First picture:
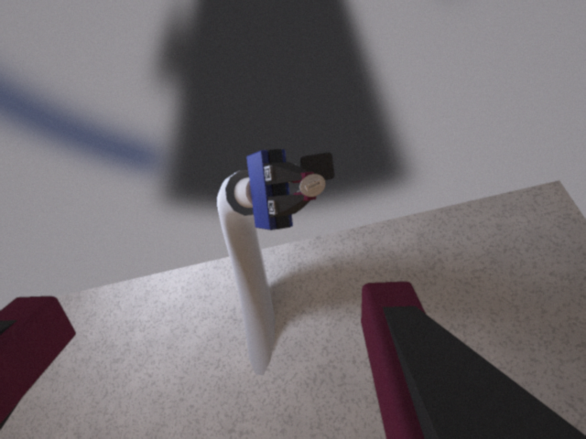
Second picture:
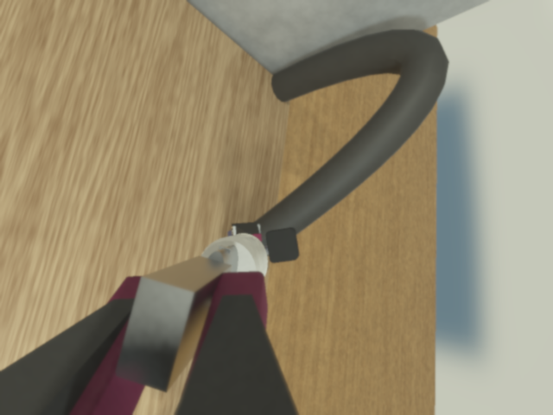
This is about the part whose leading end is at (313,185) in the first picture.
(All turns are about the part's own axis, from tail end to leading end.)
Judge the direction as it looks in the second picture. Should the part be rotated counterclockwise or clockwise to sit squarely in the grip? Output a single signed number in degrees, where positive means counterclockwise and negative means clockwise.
18
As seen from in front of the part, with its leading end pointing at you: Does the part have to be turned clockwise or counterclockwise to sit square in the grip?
clockwise
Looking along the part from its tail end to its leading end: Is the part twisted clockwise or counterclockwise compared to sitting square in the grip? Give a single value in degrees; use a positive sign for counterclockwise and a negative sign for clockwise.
-18
